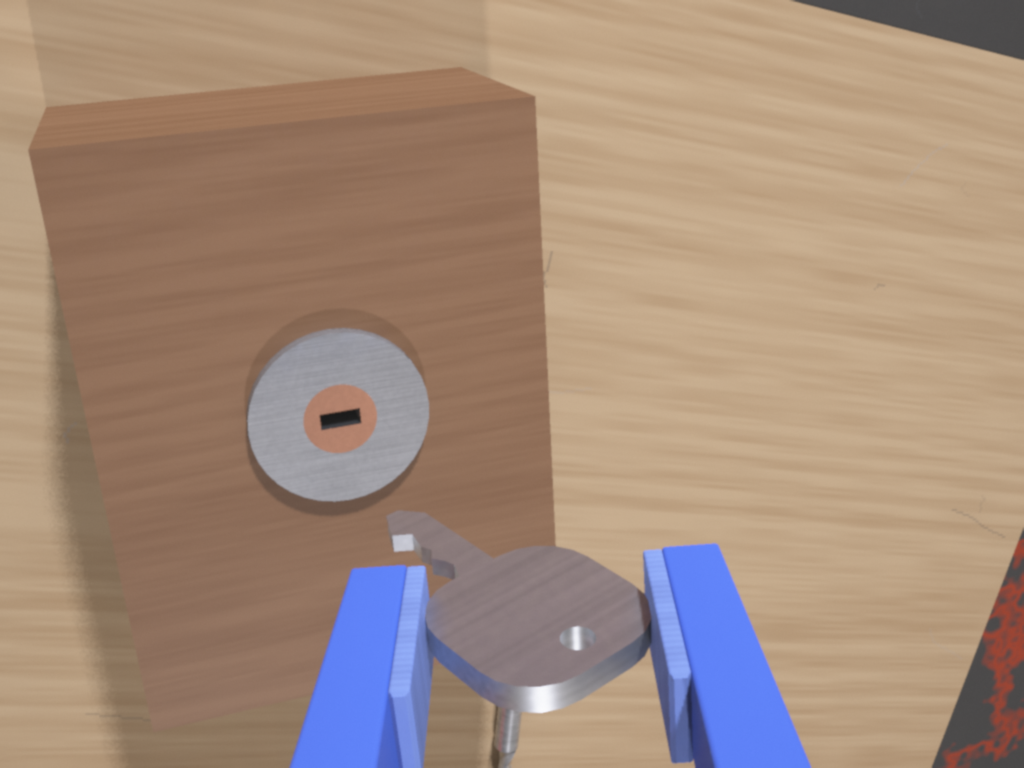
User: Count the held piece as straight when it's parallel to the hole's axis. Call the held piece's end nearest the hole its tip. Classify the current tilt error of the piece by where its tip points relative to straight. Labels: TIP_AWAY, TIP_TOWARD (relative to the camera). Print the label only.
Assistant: TIP_TOWARD
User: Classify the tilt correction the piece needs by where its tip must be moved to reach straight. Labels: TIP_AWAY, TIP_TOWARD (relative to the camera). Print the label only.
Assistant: TIP_AWAY
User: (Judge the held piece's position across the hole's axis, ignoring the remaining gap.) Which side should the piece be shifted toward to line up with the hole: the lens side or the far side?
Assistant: the far side
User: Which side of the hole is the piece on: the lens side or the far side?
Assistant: the lens side
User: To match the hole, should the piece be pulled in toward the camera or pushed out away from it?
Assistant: Pushed out
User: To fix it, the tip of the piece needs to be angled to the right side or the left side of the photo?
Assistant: It needs to be angled to the right side.
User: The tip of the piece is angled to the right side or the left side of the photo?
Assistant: It is angled to the left side.
